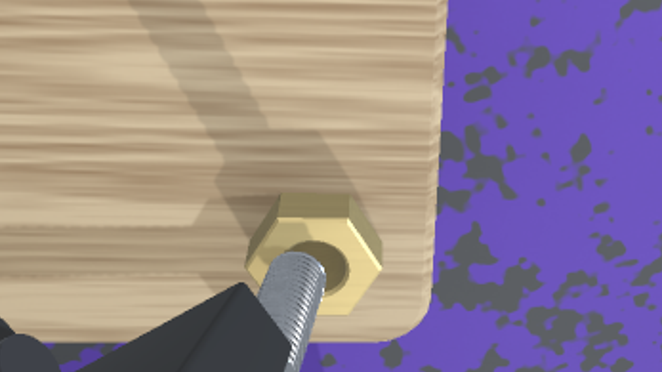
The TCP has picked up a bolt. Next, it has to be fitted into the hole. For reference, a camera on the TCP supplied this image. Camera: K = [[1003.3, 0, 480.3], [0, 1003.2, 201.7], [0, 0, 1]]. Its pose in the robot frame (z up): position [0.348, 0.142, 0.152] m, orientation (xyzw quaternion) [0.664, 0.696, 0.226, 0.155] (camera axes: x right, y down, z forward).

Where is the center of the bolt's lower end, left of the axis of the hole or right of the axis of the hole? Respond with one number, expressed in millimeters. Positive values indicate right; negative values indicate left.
-2
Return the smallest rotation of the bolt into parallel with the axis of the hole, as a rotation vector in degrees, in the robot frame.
[-5, 8, 0]
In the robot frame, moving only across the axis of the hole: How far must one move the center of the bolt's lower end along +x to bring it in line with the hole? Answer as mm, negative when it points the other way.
0
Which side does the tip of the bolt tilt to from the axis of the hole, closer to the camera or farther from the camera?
Farther
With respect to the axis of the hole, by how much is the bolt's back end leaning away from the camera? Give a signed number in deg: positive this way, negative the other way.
-8
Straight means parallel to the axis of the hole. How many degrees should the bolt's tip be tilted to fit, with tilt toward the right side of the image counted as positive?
-6°
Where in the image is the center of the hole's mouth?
(313, 269)
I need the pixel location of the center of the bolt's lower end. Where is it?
(297, 276)
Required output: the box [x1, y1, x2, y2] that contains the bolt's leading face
[268, 250, 326, 302]
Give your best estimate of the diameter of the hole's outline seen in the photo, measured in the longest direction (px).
65
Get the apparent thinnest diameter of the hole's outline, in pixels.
52
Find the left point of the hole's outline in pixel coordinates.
(281, 266)
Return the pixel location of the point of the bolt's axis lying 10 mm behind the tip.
(283, 313)
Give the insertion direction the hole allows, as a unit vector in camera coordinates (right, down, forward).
[-0.08, -0.52, 0.85]
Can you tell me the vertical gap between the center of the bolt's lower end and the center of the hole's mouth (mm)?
2
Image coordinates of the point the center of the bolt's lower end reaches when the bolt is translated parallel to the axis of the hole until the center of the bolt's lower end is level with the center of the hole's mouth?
(298, 268)
